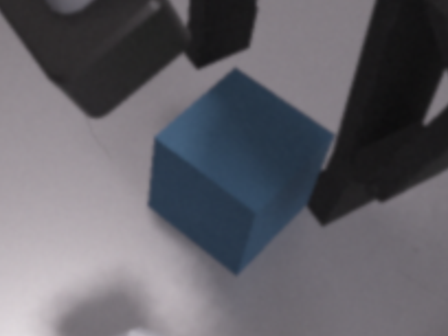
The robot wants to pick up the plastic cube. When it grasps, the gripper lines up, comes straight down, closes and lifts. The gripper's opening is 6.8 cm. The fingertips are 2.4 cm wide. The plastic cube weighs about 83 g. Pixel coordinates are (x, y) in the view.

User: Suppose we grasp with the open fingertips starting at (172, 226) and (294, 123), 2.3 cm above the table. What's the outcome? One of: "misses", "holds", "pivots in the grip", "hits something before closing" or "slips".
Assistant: holds
